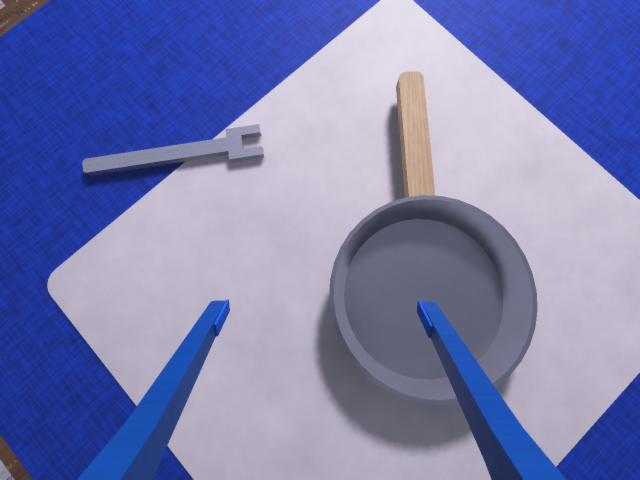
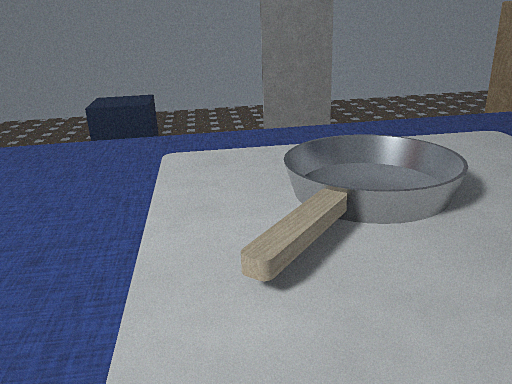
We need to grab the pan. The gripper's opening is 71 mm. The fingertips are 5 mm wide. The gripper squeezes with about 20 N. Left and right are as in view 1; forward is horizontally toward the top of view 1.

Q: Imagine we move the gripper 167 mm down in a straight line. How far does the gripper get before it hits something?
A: All the way
